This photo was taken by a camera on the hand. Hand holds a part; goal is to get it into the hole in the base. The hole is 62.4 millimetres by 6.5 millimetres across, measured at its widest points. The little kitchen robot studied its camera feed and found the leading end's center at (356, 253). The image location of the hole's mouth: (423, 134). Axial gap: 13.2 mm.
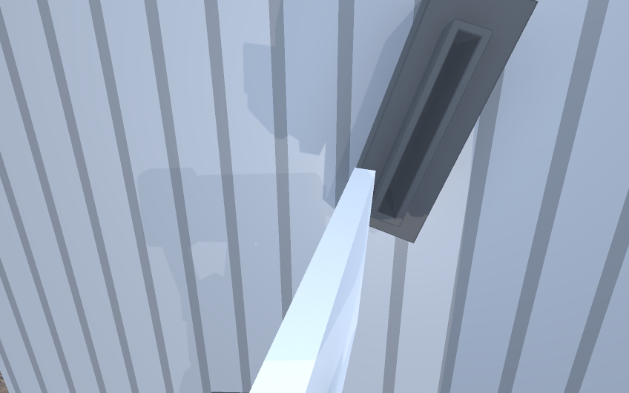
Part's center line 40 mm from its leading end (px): (323, 366)
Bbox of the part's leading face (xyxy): [341, 167, 375, 321]
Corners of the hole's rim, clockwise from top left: (459, 30), (481, 37), (395, 218), (377, 212)
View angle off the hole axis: 14 degrees
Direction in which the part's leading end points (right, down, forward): [0.31, -0.40, 0.86]
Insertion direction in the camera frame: [0.20, -0.30, 0.93]
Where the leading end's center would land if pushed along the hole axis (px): (358, 234)
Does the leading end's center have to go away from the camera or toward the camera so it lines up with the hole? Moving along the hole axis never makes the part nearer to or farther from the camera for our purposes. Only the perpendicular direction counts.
Toward
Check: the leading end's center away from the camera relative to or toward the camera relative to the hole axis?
Away
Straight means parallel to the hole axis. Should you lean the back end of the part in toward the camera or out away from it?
toward
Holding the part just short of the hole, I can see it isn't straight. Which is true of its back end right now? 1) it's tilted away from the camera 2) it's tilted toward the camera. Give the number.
1
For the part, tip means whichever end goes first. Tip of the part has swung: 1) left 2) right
2
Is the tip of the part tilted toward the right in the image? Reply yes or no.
yes
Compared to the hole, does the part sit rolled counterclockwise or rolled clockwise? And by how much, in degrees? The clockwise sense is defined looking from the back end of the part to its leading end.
Counterclockwise, 15 degrees
